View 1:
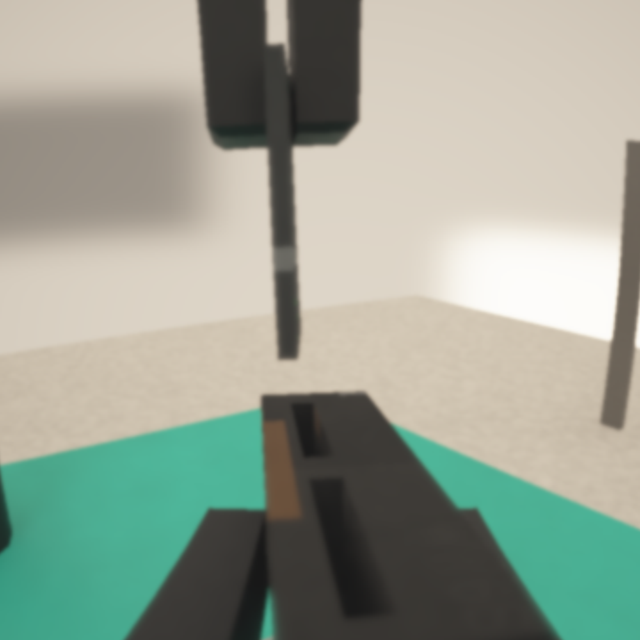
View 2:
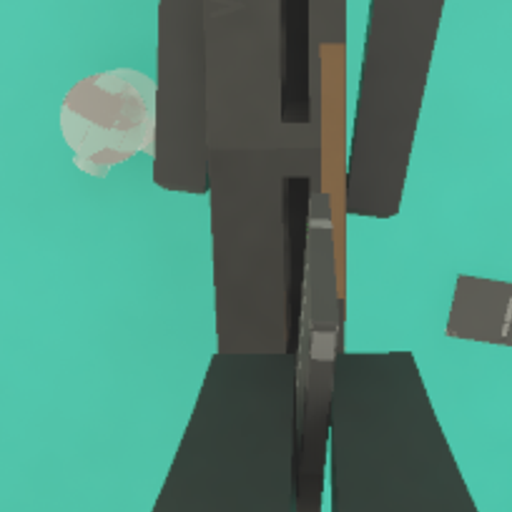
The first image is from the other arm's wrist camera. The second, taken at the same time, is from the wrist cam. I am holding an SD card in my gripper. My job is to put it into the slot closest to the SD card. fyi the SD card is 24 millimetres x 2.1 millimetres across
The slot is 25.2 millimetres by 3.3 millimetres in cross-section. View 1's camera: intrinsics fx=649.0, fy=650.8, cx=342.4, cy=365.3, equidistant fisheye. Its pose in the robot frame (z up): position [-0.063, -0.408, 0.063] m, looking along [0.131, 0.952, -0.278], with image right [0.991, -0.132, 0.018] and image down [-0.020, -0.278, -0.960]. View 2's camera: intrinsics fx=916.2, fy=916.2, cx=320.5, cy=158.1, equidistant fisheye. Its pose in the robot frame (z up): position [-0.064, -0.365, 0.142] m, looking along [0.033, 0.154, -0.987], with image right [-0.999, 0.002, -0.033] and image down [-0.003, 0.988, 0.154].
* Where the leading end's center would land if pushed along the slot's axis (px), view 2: [313, 260]
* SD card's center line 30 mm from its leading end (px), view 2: [313, 443]
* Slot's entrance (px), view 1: [309, 426]
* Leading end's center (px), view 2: [311, 295]
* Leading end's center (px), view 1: [291, 343]
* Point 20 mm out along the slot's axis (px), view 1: [305, 263]
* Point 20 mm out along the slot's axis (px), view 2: [289, 350]
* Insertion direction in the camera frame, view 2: [0.02, -0.26, 0.97]
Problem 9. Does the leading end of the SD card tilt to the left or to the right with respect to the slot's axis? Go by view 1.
Right
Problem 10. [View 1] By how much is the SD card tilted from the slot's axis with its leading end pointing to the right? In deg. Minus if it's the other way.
2
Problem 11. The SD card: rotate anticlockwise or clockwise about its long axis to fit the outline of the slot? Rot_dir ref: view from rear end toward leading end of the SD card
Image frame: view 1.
Anticlockwise
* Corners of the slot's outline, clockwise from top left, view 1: [290, 403], [313, 402], [334, 456], [303, 457]
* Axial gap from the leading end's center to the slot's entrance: 10.7 mm
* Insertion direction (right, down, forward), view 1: [0.01, 0.98, 0.17]
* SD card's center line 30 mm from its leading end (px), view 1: [280, 90]
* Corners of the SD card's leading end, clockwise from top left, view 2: [309, 191], [329, 193], [313, 389], [295, 388]
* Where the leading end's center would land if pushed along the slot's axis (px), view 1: [293, 431]
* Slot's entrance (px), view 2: [297, 275]
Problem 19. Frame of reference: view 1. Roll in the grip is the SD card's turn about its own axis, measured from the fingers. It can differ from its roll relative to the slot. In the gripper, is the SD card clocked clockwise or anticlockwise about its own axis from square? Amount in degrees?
Clockwise, 5°
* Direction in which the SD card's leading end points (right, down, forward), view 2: [-0.01, -0.26, 0.96]
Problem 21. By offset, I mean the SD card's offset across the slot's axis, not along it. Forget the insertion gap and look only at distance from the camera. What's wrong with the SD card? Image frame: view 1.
Too close to the camera.
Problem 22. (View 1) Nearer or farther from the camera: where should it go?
farther
